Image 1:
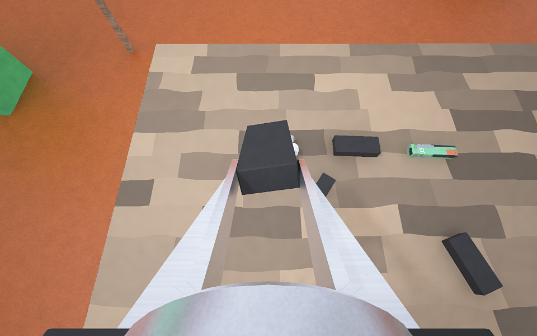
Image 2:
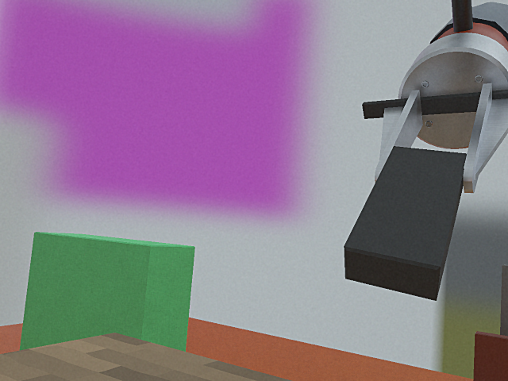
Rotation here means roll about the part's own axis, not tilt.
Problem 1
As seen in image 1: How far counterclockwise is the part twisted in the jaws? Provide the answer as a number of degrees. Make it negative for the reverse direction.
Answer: 9
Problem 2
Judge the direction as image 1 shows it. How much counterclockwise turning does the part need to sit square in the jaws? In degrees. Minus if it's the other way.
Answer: -9
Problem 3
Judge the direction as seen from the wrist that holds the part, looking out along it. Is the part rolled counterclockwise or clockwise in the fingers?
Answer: counterclockwise
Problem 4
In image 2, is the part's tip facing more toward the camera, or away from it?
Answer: toward
